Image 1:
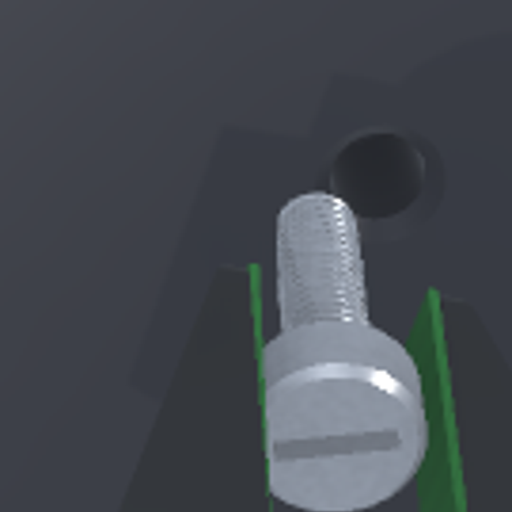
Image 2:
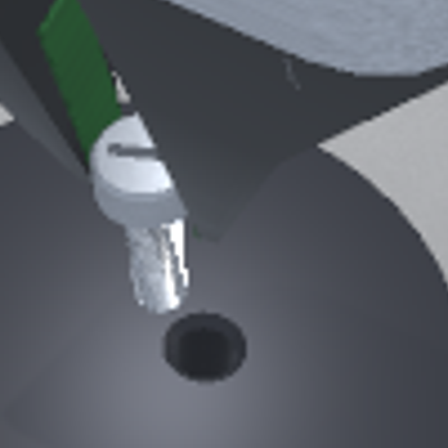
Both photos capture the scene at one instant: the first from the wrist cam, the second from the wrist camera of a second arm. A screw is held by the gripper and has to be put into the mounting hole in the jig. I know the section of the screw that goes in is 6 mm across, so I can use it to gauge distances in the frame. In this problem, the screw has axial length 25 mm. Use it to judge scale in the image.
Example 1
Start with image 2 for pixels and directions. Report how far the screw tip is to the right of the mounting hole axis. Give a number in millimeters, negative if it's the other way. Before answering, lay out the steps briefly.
Tip at [161, 292], mounting hole at [204, 347]
Gap along the axis ≈ 7.3 mm
Pushed straight in, it lands at [159, 328]
Its miss has a component of 46.1 px left
Scale that way ≈ 8.39 px/mm
Offset = 46.1 / 8.39 = 5.5 mm
Final answer: -5.5

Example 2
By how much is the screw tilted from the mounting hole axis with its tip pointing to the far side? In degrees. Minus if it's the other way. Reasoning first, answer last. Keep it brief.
Tip at [161, 292]
20 mm back along its center line: [148, 184]
If it were straight, that would be at [165, 180]
The difference has a component of 4.8 px to the near side
At about 7.49 px/mm, that's 4.8 / 7.49 = 0.6 mm
Its back end leans asin(0.6 / 20) = 2° that way, so its tip points to the far side
Final answer: 2

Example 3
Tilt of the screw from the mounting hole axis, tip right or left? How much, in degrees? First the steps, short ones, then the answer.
Tip at [161, 292]
20 mm back along its center line: [148, 184]
If it were straight, that would be at [165, 180]
The difference has a component of 16.6 px left
At about 9.61 px/mm, that's 16.6 / 9.61 = 1.7 mm
Its back end leans asin(1.7 / 20) = 5° that way, so its tip points right
Final answer: right, 5 degrees

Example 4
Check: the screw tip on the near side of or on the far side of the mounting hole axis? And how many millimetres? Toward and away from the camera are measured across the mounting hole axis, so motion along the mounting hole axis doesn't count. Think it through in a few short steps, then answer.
Image 2: tip at [161, 292], mounting hole at [204, 347]
Image 1: tip at [316, 226], mounting hole at [380, 184]
Let g be the gap along the axis, d the offset away from image 2's camera, and s the offset to the right in image 2
s ≈ -5.5 mm
In image 2 it looks 5.8 mm out along the axis: 0.56 g + 0.83 d + 0.02 s = 5.8
In image 1 it looks 1.4 mm out along the axis: 0.49 g - 0.87 d + 0.04 s = 1.4
Solving: g = 7.3 mm, d = 2.2 mm
Final answer: far side, 2.2 mm
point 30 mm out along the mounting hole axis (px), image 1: [454, 411]
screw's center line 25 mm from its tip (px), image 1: [336, 445]
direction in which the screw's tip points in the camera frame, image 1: [-0.01, -0.42, 0.91]
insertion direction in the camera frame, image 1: [-0.09, -0.37, 0.92]
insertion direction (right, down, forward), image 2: [-0.02, 0.50, 0.87]
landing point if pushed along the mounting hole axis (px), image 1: [303, 178]

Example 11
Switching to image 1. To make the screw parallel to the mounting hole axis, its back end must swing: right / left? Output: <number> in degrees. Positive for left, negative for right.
-5

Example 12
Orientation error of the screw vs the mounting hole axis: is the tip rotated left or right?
right
